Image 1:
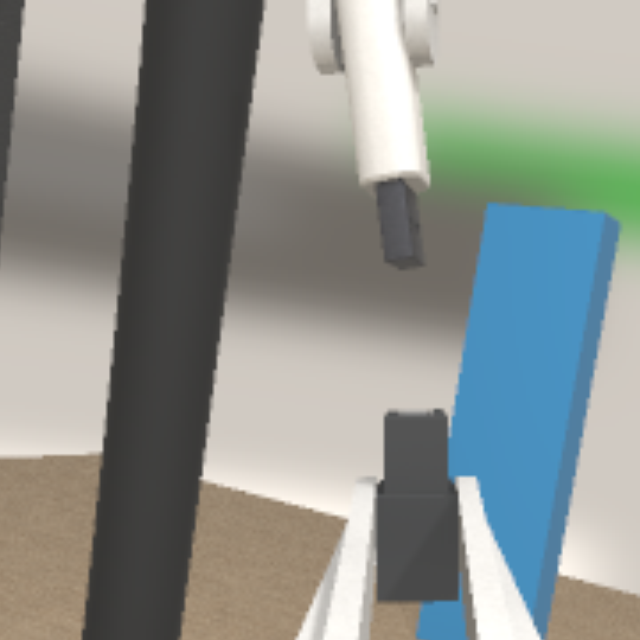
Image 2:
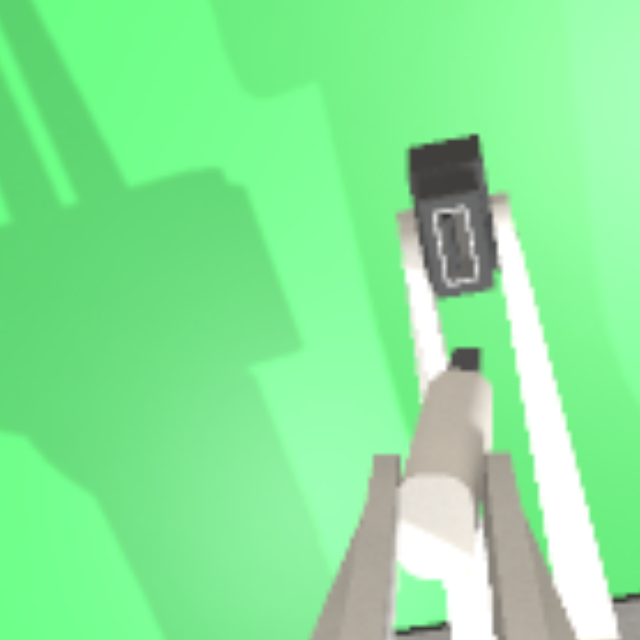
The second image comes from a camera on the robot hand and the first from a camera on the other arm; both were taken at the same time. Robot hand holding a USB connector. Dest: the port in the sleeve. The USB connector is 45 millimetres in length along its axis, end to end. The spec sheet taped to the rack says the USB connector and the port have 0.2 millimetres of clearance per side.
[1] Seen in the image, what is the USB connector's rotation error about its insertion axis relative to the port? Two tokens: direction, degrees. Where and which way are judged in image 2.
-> clockwise 10

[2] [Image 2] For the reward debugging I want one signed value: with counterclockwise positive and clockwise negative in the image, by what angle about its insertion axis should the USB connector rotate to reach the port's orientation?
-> 10°

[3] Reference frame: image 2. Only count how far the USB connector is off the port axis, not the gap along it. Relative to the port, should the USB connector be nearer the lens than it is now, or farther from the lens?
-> Nearer

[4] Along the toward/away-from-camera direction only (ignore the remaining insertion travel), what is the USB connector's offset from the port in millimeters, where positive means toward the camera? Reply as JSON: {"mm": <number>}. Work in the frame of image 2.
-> {"mm": -14.5}

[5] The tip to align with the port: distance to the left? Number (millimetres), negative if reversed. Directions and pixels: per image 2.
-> +0.3

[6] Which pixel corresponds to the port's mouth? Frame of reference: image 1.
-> [415, 412]

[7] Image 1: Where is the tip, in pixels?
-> [405, 264]

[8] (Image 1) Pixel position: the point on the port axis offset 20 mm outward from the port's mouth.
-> [414, 296]

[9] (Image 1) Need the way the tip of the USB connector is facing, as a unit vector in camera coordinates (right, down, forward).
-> [0.13, 0.99, 0.06]

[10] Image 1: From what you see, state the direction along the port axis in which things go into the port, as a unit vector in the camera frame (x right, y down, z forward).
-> [0.01, 0.99, 0.10]

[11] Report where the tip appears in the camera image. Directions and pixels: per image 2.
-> [467, 382]

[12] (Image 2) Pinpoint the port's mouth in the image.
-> [456, 246]

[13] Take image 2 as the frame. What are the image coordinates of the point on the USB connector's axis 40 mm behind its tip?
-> [439, 506]

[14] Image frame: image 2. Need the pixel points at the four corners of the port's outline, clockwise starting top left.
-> [435, 214], [464, 209], [476, 277], [448, 282]

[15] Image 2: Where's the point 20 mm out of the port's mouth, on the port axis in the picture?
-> [459, 287]

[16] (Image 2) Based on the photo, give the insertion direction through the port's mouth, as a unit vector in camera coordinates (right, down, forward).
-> [0.03, -0.43, 0.90]

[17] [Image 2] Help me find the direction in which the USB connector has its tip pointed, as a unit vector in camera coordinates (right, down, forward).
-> [0.15, -0.42, 0.90]

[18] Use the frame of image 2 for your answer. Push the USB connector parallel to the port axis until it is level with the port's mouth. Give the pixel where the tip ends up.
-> [463, 324]

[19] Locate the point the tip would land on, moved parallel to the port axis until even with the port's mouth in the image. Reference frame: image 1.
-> [407, 417]
